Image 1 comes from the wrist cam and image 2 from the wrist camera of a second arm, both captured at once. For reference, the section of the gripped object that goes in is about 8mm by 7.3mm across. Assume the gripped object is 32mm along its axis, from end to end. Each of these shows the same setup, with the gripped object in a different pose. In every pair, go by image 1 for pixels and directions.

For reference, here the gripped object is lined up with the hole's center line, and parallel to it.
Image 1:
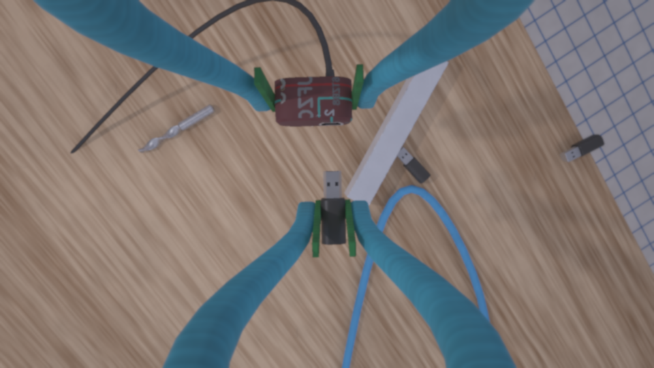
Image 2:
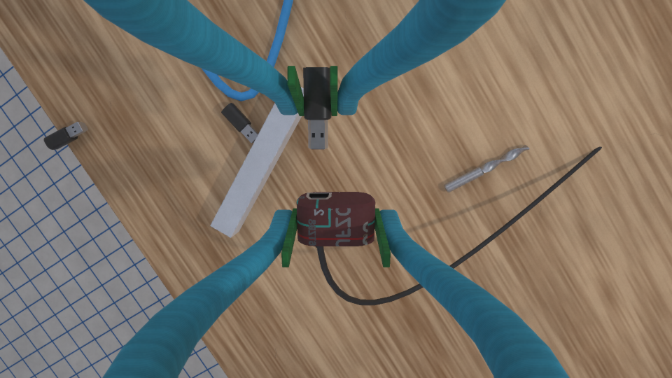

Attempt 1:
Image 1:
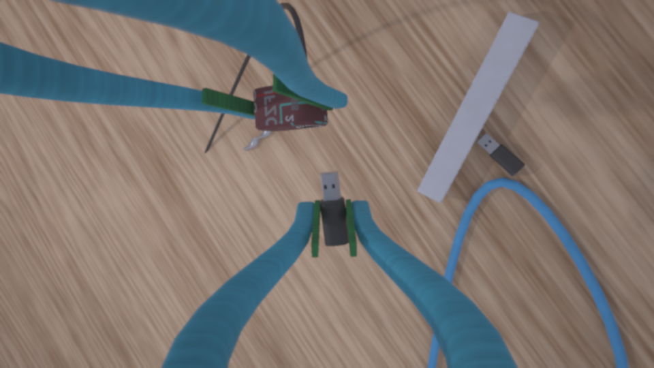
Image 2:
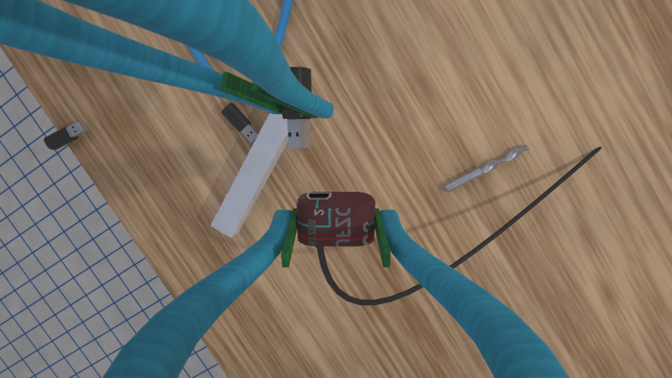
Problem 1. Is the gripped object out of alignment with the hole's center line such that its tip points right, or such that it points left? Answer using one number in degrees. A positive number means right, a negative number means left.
-4
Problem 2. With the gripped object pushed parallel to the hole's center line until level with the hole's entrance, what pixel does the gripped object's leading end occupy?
[326, 125]

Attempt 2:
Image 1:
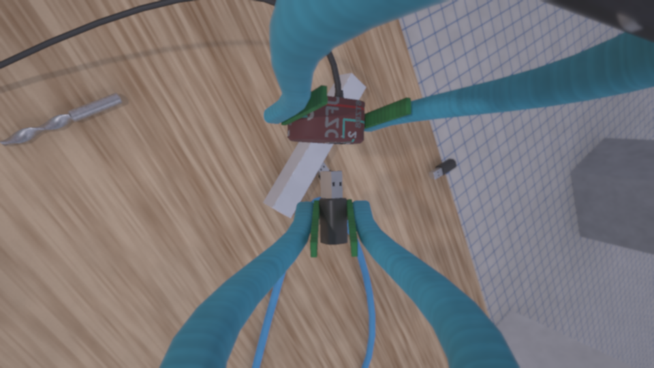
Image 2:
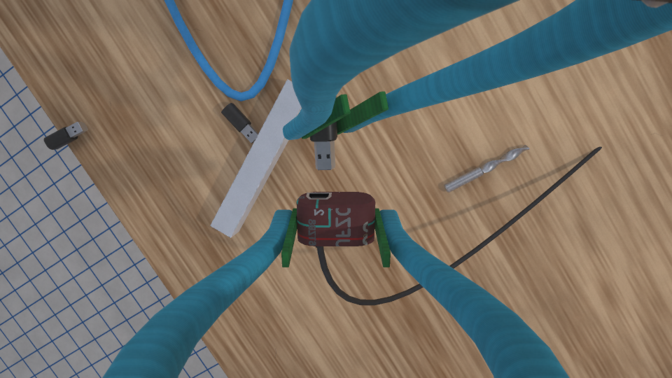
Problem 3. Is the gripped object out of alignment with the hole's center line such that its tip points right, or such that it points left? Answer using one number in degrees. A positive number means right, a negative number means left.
-3
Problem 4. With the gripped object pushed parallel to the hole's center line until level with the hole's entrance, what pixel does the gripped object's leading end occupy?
[333, 142]

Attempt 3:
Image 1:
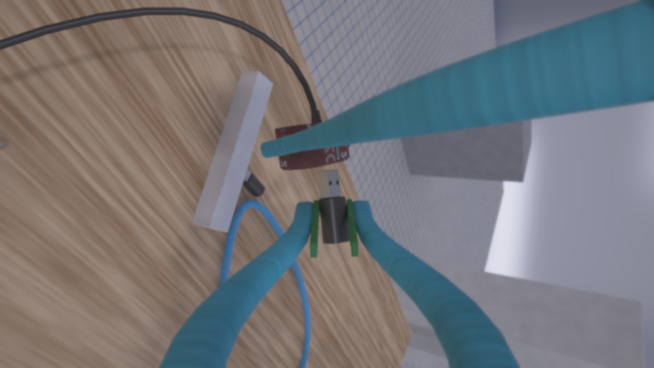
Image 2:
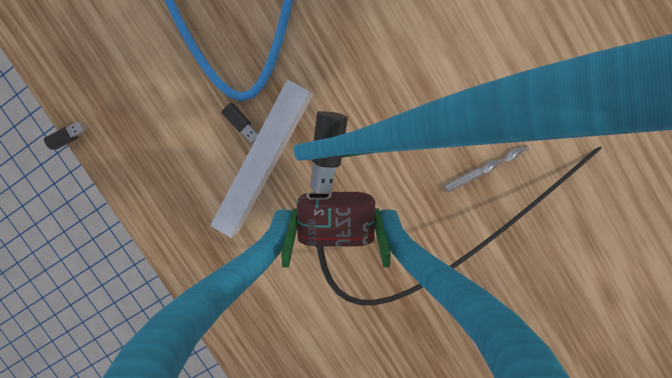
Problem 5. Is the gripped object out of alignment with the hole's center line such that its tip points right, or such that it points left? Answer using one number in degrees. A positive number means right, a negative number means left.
+1
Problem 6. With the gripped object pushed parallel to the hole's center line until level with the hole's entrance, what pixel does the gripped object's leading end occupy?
[327, 162]

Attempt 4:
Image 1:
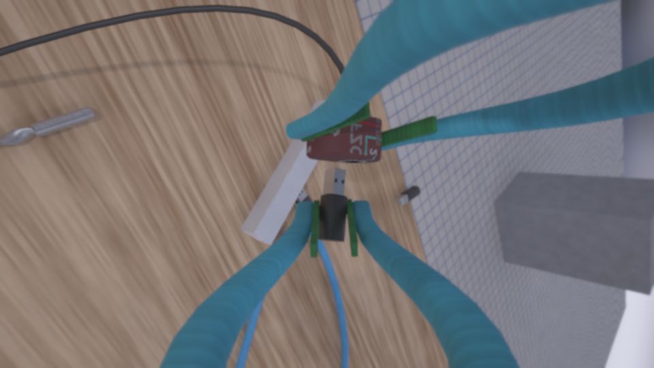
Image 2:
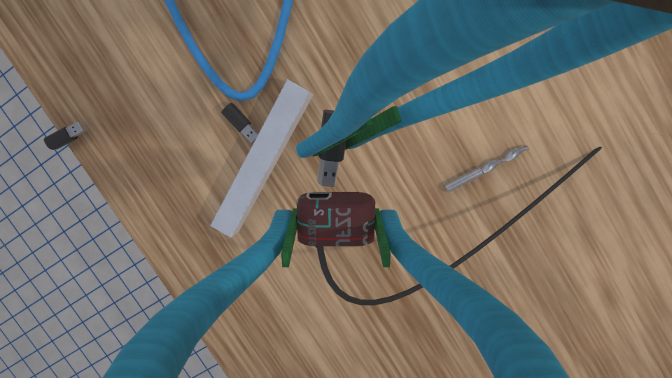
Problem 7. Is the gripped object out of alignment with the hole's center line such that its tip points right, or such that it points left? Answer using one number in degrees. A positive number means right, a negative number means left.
+4
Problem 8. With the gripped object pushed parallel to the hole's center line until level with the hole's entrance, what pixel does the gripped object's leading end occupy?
[336, 162]
